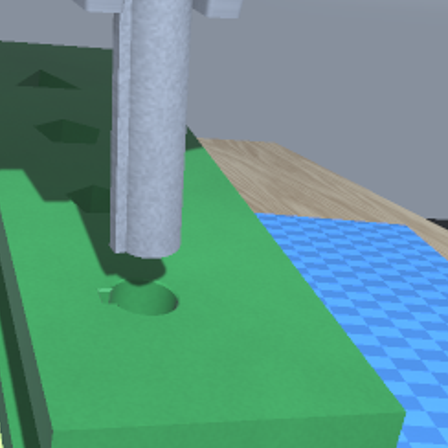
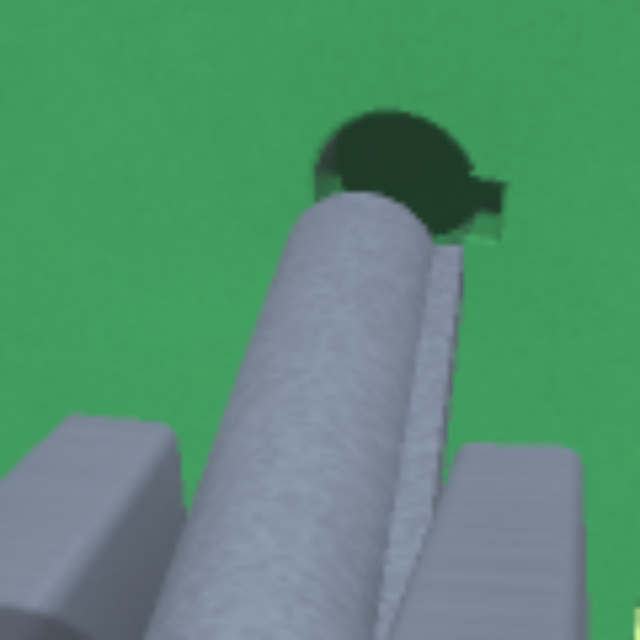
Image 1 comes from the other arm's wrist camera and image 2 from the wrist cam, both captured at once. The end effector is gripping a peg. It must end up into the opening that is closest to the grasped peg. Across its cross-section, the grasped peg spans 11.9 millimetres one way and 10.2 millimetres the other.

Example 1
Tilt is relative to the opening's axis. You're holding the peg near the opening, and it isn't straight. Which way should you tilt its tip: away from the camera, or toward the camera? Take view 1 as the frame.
toward

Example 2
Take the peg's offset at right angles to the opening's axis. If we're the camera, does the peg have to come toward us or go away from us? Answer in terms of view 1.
toward us

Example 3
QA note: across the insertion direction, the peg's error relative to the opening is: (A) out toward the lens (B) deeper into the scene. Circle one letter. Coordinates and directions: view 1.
B

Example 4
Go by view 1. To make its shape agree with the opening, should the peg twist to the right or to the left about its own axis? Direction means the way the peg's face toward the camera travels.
Left

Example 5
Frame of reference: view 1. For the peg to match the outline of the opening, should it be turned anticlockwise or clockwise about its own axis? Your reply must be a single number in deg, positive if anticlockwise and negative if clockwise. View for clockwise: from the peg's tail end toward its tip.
-9

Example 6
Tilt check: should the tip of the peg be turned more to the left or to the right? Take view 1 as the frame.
left

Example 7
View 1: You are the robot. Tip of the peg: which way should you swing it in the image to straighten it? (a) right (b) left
b

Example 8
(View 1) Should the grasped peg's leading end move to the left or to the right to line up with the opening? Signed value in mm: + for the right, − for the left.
+0.5

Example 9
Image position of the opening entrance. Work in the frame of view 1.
(144, 295)

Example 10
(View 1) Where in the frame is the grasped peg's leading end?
(150, 243)

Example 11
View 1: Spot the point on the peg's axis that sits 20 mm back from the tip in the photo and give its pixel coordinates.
(153, 133)

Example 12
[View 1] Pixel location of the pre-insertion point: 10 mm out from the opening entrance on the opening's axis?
(152, 243)

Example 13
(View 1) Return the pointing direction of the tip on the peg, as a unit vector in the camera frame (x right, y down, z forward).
[-0.04, 0.92, 0.39]

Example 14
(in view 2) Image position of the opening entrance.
(393, 194)

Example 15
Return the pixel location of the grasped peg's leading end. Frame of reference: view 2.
(361, 264)

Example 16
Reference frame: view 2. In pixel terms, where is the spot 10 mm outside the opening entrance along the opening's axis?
(364, 240)

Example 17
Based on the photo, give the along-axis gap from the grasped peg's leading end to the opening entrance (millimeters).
8.9

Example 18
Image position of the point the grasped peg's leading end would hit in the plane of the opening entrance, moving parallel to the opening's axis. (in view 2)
(387, 222)

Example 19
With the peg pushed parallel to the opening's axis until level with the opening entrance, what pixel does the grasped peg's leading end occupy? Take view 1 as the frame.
(142, 289)

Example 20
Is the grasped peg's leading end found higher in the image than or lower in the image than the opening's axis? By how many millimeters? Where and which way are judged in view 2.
2.1 mm lower
